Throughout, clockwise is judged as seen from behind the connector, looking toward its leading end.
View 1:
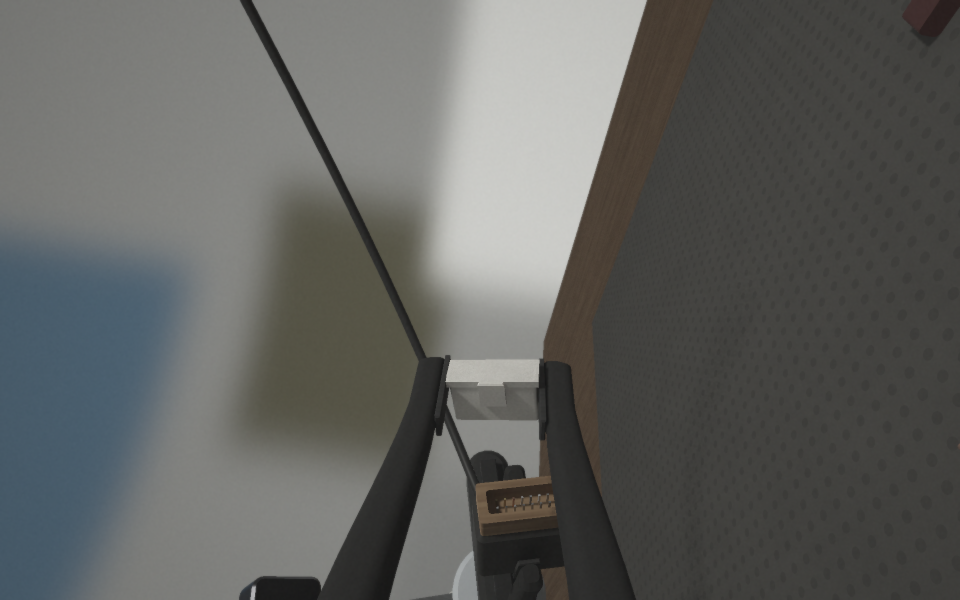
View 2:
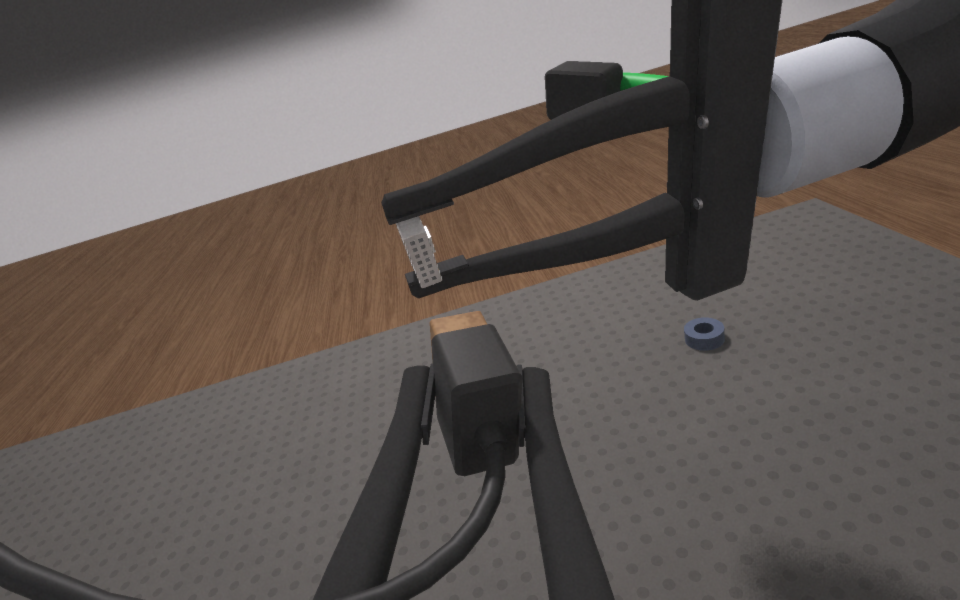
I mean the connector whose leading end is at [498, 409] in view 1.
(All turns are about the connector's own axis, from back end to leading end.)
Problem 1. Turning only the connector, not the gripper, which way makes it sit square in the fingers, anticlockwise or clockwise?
anticlockwise
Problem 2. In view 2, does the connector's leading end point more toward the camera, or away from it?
toward
